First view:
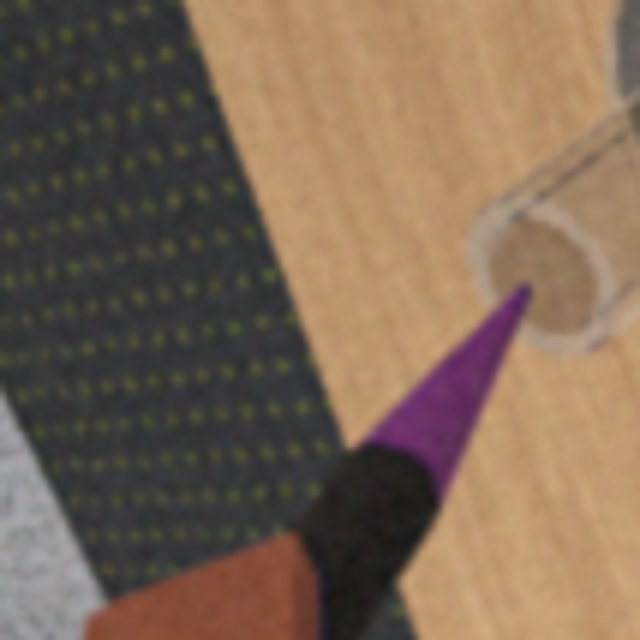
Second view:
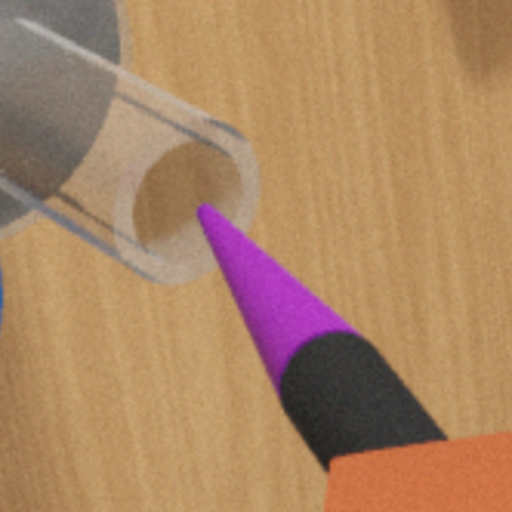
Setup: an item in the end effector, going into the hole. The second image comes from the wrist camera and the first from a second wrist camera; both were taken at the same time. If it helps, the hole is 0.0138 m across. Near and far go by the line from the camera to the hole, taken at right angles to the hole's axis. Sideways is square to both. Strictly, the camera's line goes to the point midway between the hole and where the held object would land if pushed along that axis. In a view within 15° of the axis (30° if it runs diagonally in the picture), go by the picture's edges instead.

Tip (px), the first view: (523, 291)
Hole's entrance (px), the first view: (541, 276)
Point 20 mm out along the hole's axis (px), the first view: (427, 368)
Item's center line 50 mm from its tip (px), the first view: (343, 558)
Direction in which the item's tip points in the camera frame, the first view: [0.40, -0.45, 0.80]
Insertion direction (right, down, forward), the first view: [0.64, -0.45, 0.63]
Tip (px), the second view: (205, 212)
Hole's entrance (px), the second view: (188, 202)
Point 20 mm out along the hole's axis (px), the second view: (298, 266)
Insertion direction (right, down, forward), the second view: [-0.64, -0.31, 0.70]
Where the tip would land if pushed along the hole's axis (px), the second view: (187, 202)
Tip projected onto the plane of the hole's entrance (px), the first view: (542, 276)
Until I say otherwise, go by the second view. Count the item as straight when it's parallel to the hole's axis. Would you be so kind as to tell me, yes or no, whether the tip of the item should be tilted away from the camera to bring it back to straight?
No
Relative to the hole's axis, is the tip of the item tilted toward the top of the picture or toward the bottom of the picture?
Up
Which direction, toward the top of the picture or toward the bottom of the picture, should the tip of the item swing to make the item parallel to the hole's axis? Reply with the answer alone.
Down
